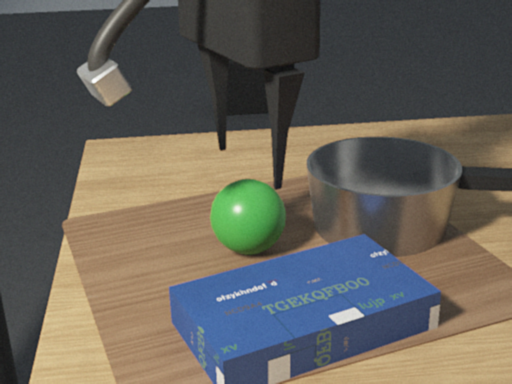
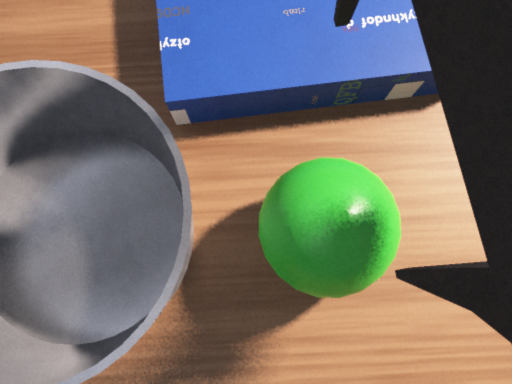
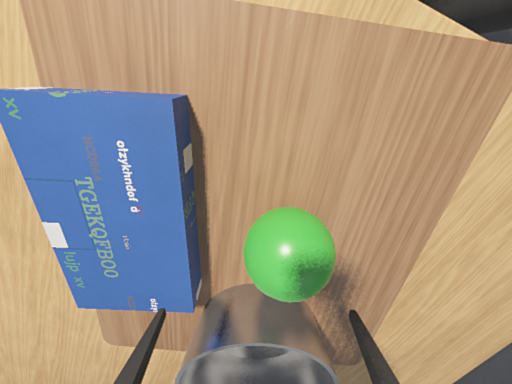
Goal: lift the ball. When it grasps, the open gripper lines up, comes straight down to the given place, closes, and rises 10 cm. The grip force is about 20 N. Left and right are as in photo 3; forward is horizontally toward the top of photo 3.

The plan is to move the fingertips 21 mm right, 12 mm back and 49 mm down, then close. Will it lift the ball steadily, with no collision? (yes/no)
yes

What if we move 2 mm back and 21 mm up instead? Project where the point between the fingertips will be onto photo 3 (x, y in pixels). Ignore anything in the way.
[257, 357]

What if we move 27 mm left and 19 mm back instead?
[207, 334]

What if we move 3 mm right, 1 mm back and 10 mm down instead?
[262, 296]

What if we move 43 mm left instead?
[173, 311]
